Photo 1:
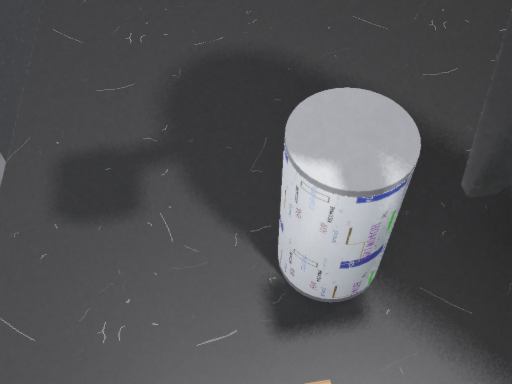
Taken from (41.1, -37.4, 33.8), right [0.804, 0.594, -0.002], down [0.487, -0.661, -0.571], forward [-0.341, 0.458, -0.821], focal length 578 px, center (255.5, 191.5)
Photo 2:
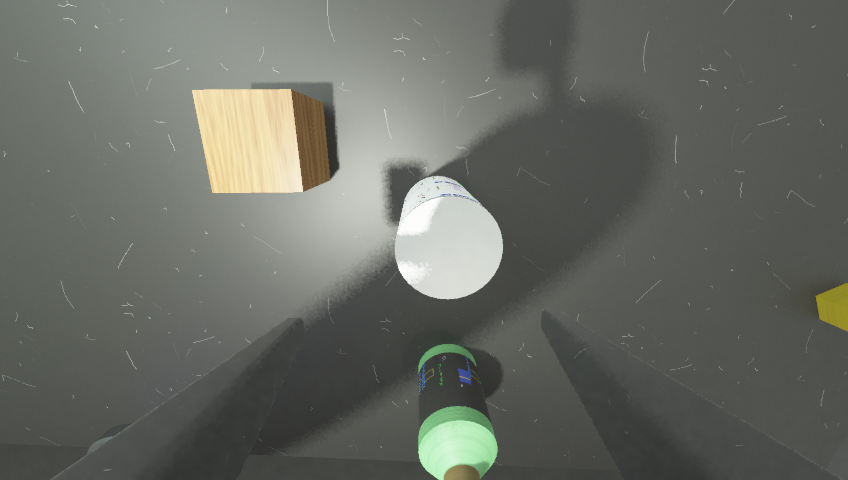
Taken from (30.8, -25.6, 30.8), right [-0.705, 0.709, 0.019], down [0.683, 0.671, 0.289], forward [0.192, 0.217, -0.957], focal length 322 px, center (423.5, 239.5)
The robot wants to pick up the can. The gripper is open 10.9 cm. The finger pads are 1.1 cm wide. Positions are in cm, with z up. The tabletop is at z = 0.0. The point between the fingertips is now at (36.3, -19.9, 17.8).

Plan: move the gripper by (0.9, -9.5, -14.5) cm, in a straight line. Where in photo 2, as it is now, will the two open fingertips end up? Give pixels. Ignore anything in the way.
(265, 167) and (397, 164)

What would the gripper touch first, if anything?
The can

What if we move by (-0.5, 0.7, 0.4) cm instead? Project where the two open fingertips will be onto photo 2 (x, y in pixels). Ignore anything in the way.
(320, 334) and (564, 326)

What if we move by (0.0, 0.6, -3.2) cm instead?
(331, 301) and (526, 295)
